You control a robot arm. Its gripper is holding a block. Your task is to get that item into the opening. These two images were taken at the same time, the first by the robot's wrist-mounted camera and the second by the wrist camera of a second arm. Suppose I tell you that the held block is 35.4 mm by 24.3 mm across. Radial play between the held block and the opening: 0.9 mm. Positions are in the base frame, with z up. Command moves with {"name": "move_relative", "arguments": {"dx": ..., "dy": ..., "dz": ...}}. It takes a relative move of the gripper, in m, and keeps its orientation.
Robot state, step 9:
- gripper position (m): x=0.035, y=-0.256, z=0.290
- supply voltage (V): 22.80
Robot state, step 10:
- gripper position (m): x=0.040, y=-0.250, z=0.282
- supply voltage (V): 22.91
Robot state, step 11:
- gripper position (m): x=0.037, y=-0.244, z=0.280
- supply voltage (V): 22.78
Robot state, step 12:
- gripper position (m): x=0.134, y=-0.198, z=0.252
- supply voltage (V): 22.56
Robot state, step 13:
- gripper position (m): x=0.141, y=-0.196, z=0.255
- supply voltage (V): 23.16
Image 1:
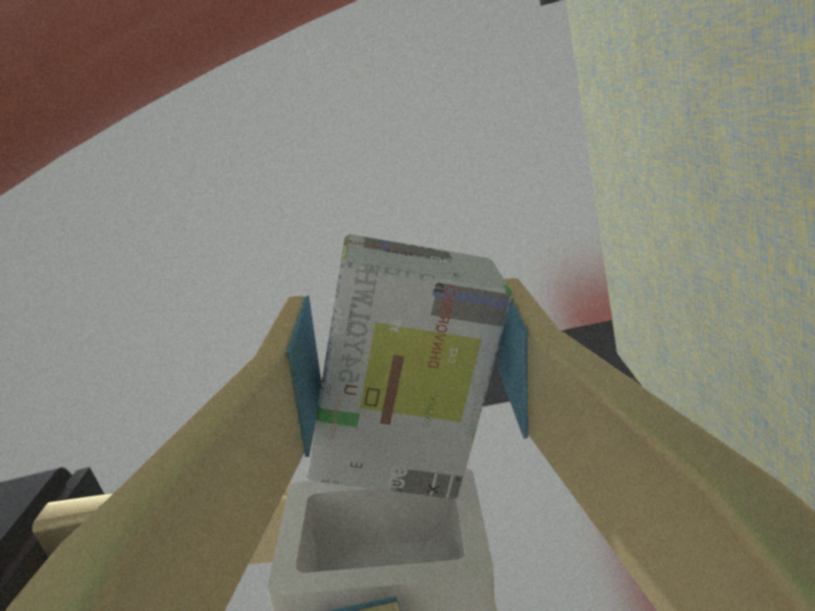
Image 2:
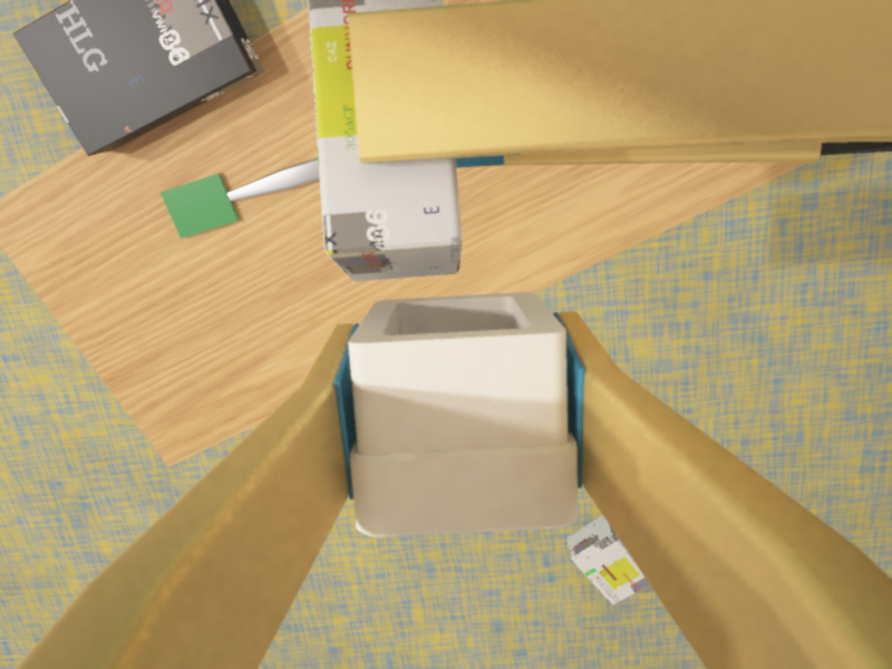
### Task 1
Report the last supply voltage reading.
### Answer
23.16 V
